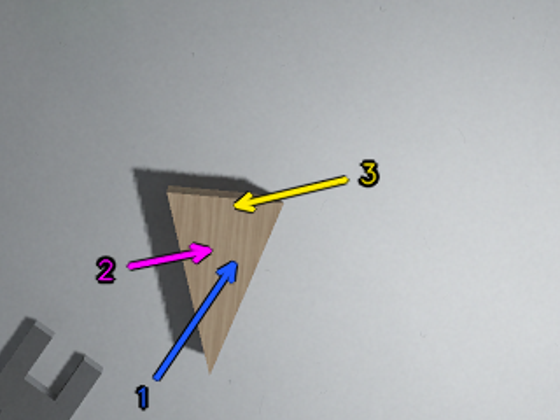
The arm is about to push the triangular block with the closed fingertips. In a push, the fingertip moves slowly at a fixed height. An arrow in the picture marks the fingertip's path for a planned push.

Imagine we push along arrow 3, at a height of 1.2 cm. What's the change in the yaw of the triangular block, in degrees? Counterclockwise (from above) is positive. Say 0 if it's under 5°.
19

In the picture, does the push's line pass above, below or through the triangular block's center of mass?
Above it

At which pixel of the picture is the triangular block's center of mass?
(218, 250)

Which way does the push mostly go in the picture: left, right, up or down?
left

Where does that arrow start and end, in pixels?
From (345, 179) to (237, 205)
